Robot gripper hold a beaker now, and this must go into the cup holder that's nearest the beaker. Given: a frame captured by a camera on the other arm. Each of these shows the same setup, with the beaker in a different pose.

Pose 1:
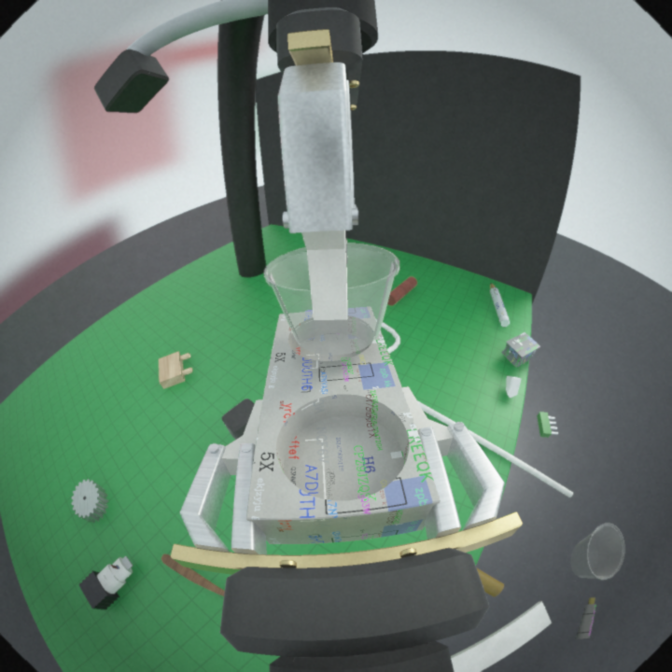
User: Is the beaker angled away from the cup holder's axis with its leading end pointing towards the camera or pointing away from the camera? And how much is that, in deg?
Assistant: 2 degrees away
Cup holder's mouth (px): (330, 334)
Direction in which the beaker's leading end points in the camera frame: [0.07, 0.82, 0.57]

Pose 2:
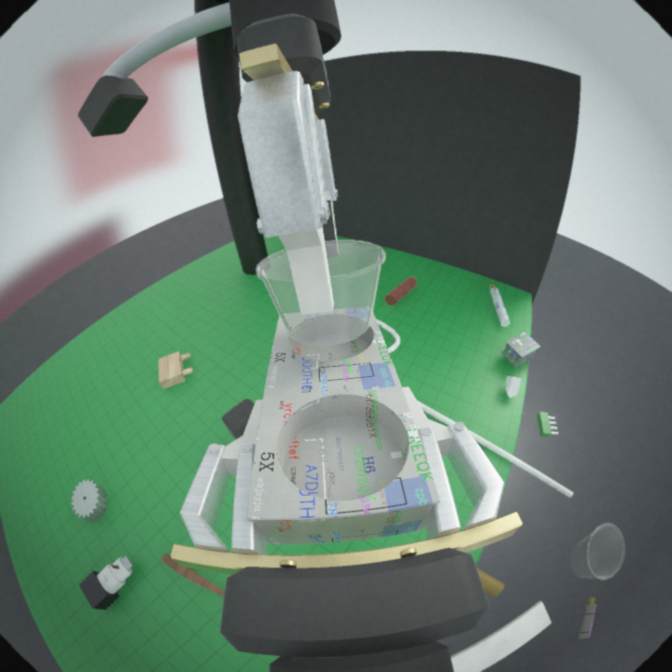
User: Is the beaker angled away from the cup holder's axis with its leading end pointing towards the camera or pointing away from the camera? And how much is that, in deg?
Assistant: 0 degrees
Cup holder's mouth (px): (330, 334)
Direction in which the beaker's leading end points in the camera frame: [0.10, 0.83, 0.54]

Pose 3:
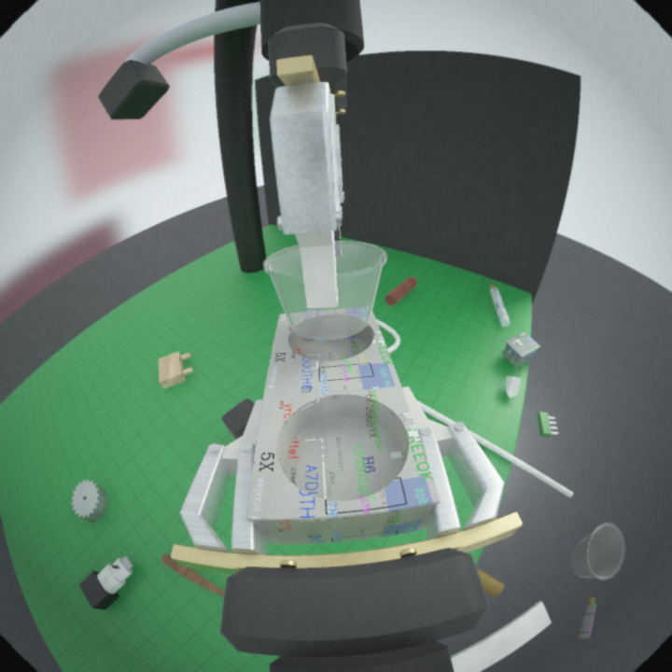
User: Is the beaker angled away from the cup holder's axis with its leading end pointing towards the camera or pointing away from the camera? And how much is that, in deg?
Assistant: 0 degrees
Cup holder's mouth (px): (330, 334)
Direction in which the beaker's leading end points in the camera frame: [0.06, 0.84, 0.54]

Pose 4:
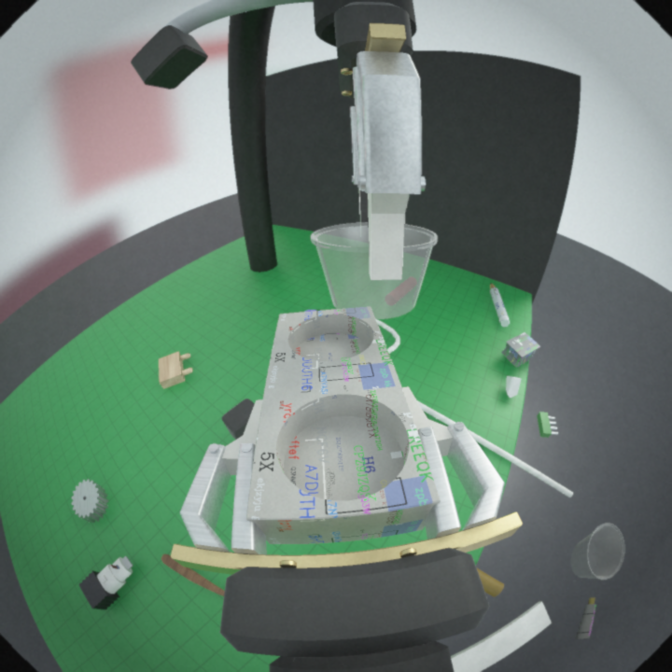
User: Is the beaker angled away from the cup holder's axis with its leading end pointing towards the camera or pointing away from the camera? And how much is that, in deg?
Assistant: 0 degrees
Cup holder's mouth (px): (330, 334)
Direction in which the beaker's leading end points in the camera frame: [0.06, 0.84, 0.54]

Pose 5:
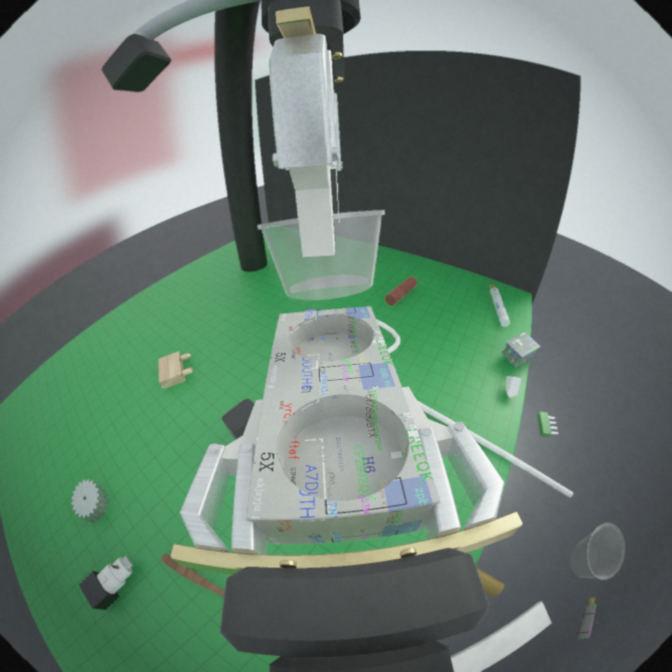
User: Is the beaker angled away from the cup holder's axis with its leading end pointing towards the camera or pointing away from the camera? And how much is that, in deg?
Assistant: 8 degrees towards
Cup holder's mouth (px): (330, 334)
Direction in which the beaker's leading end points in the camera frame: [0.11, 0.90, 0.41]

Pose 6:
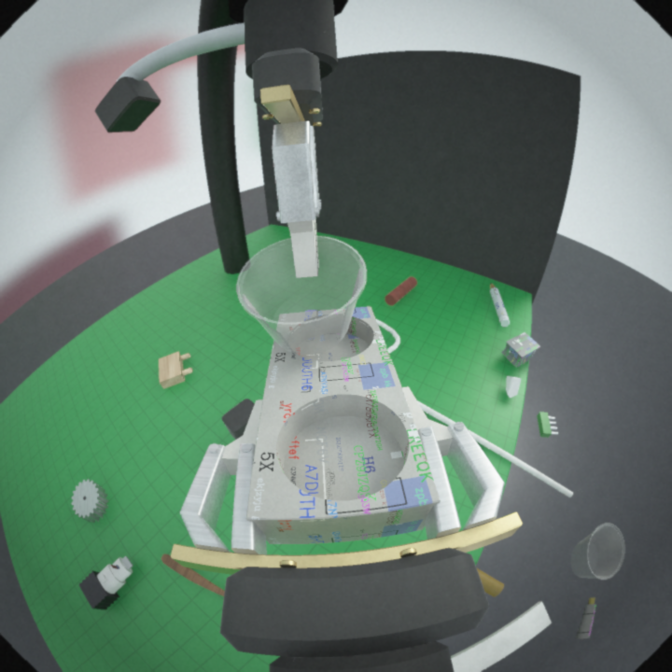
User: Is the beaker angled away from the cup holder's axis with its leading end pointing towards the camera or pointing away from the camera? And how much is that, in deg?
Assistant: 22 degrees away
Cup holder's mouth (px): (330, 334)
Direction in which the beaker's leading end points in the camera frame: [0.05, 0.58, 0.81]

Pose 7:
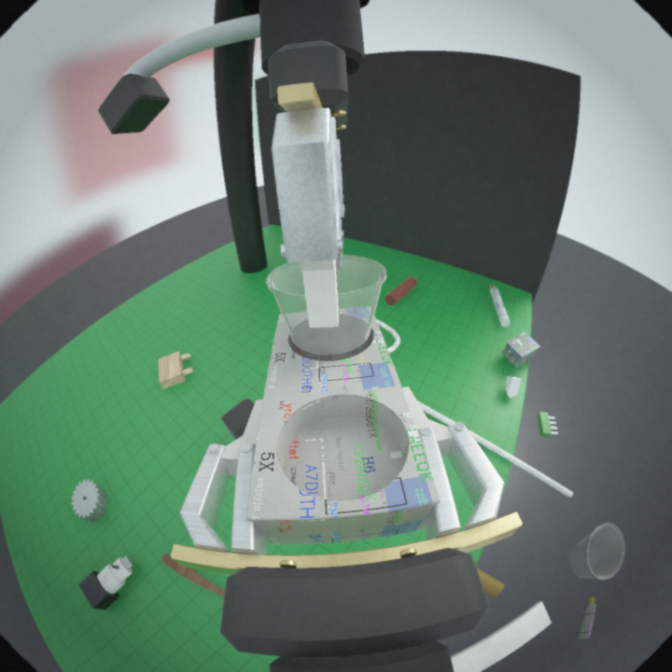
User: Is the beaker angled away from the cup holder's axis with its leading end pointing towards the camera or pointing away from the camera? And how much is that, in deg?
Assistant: 0 degrees
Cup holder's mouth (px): (330, 334)
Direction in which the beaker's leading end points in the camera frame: [0.05, 0.84, 0.54]

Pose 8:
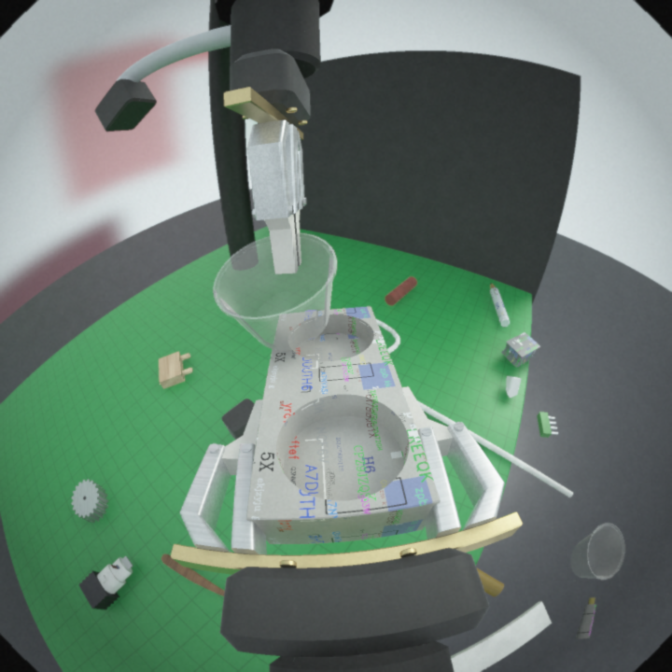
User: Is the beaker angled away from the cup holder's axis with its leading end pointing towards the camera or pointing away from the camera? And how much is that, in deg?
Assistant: 21 degrees away
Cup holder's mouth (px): (330, 334)
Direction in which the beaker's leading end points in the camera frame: [0.12, 0.58, 0.80]
